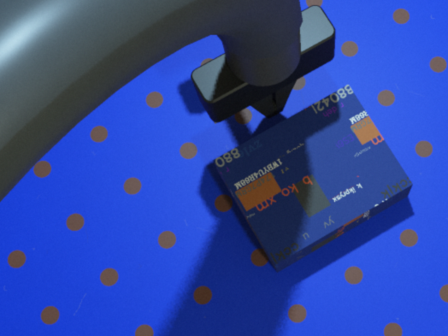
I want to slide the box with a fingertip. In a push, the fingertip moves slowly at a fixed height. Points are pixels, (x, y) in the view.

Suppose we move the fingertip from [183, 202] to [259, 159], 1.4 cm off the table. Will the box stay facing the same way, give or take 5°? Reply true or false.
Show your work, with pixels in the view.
In the view, it goes mostly right.
The center of mass is at [312, 178].
The push's line passes above the center of mass.
Pushing right, above the center of mass, turns it clockwise.
Answer: false
